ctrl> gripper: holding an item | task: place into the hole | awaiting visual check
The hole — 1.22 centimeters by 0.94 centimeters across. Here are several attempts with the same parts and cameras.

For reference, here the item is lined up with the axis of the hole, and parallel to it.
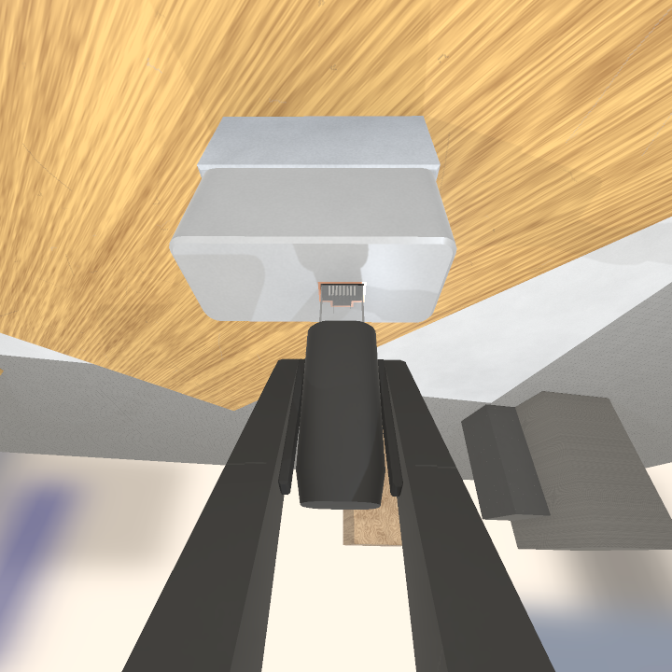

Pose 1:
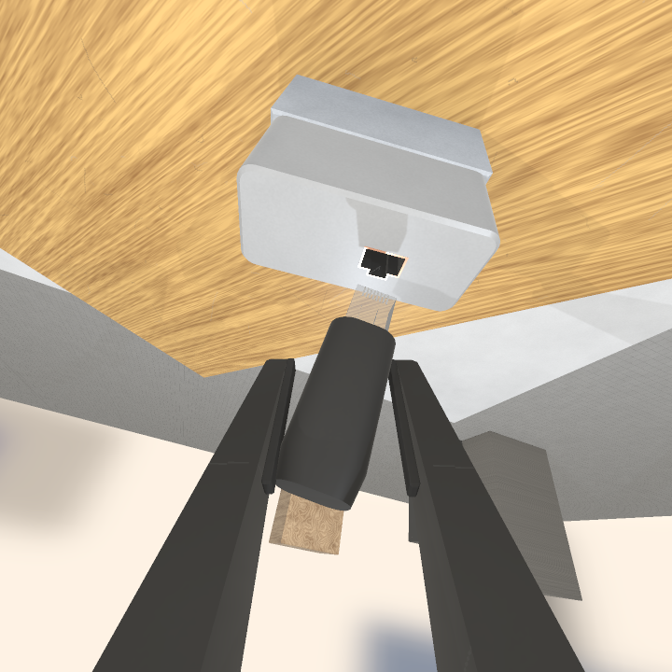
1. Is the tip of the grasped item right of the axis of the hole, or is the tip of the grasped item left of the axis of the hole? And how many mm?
1.4 mm left

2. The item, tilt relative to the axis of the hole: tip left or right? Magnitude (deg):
8° right

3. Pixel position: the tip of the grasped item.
(373, 298)

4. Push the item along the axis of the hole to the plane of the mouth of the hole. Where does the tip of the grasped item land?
(377, 270)

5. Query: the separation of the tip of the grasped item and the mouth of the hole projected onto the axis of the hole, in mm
12.0

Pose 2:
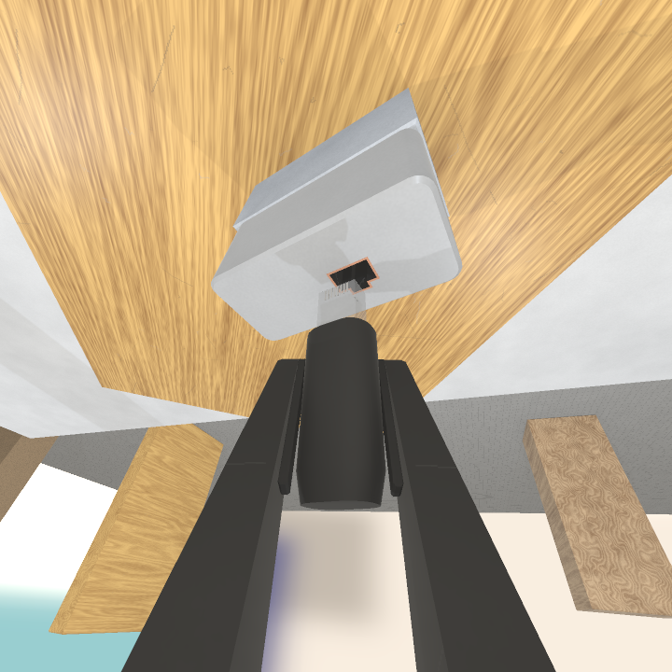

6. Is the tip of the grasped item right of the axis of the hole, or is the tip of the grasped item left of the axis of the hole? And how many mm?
2.8 mm left

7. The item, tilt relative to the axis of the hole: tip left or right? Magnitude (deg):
4° left

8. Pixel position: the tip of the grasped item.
(342, 292)

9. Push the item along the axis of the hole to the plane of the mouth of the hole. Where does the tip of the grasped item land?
(343, 280)

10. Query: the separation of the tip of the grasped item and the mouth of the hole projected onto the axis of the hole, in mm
5.5

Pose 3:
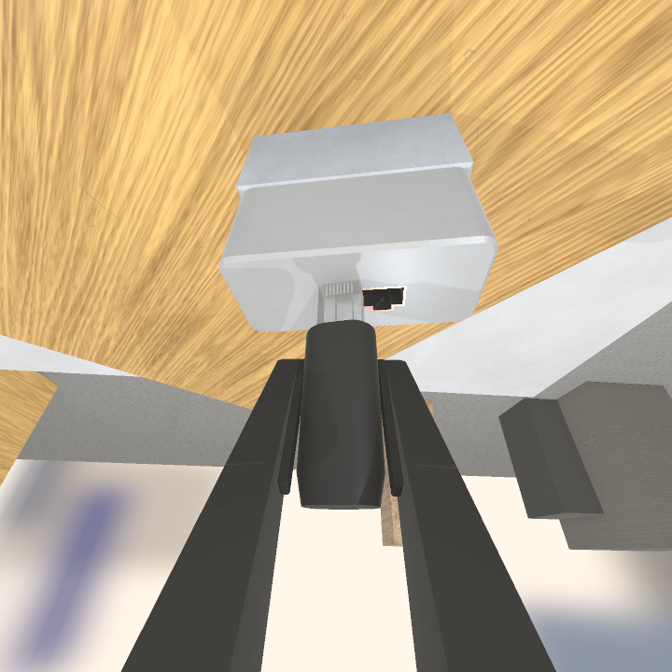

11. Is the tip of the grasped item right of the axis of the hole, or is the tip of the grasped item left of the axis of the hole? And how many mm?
11.7 mm left

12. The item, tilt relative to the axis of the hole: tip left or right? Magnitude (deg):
0°

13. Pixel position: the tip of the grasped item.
(341, 290)

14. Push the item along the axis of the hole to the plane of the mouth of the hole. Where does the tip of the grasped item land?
(341, 289)

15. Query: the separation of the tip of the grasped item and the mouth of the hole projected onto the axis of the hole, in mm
0.4

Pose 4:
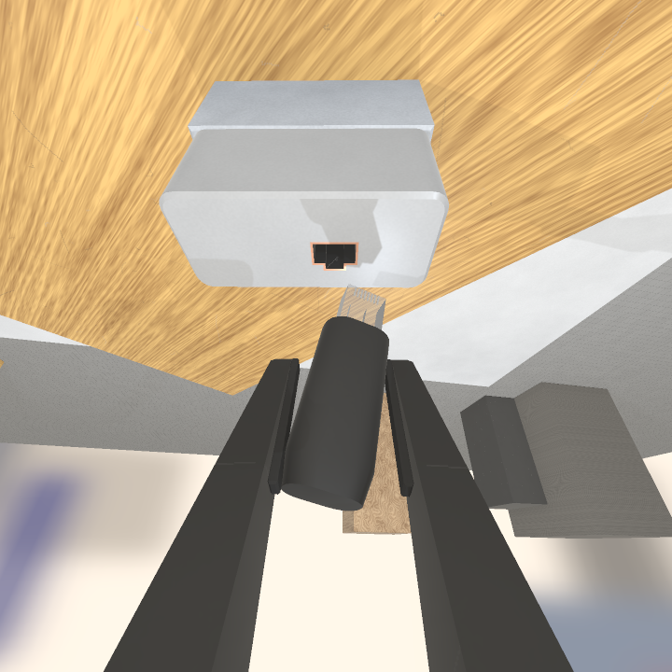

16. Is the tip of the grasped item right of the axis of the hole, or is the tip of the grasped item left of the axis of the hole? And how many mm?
8.2 mm right

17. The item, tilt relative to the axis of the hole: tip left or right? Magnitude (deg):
10° right

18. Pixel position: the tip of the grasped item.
(363, 298)

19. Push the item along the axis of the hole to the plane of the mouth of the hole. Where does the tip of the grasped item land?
(362, 275)

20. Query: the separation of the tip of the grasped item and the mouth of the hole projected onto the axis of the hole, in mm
9.3

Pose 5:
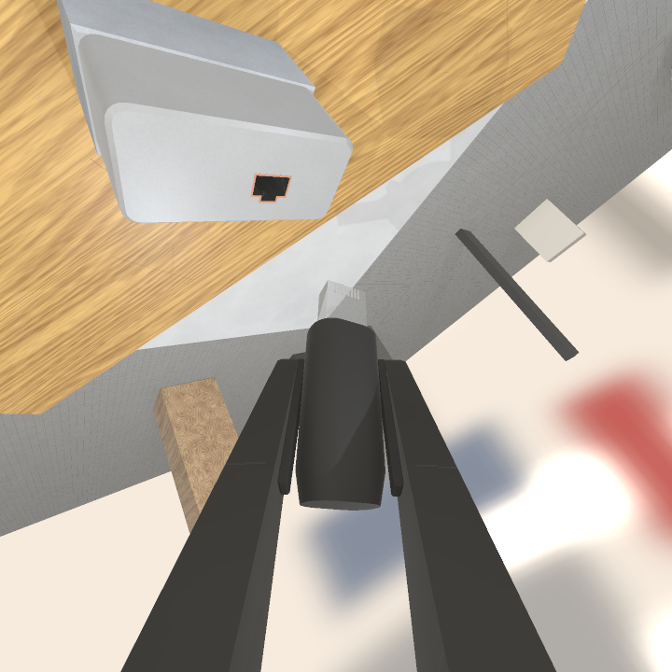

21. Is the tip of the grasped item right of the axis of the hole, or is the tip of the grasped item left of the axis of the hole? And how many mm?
1.1 mm right

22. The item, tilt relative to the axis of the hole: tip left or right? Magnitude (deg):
23° right

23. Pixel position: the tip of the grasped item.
(342, 292)

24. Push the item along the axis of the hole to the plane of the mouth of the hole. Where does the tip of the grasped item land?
(275, 186)

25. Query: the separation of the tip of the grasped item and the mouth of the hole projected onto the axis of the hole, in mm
47.7

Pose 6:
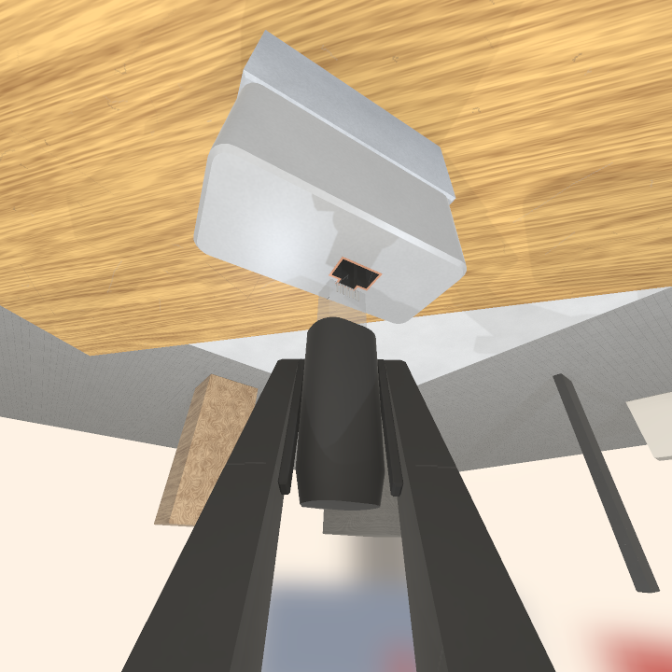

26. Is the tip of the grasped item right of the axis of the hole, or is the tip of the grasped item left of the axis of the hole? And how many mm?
3.8 mm left

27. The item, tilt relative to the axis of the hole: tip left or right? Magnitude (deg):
1° left

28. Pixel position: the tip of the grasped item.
(342, 292)

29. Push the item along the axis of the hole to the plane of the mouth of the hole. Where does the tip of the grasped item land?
(342, 277)

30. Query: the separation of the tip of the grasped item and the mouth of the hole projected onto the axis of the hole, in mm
5.9

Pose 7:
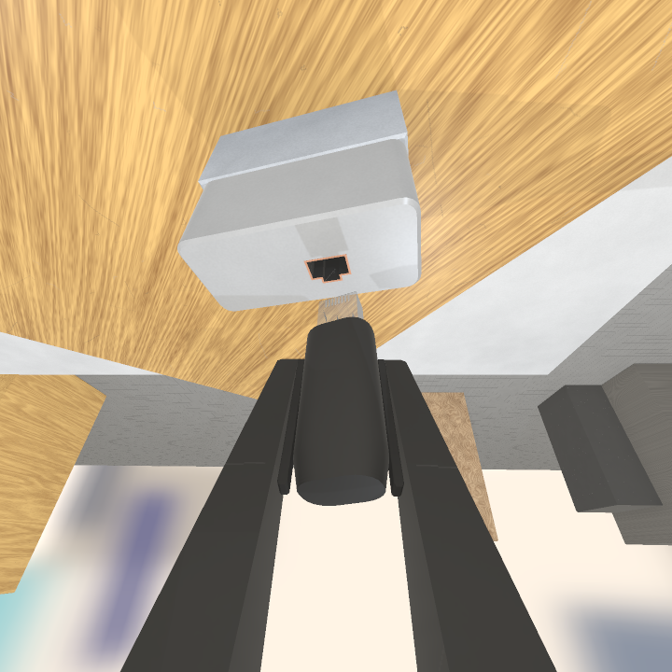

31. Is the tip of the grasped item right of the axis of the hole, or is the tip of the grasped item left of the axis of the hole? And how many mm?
4.3 mm right

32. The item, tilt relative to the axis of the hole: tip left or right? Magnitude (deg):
0°

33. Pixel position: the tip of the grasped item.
(341, 304)

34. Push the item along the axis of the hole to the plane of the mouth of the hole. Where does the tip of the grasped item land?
(341, 274)

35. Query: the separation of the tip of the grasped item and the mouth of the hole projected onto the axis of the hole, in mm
12.8
